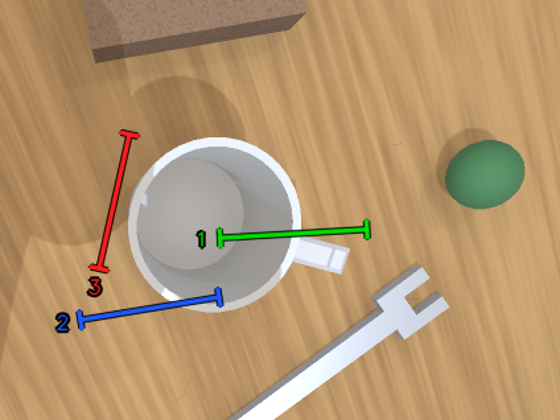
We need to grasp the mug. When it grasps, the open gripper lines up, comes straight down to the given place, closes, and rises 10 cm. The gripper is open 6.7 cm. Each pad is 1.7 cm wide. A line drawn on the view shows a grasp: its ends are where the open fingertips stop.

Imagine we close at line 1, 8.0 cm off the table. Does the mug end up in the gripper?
Yes.
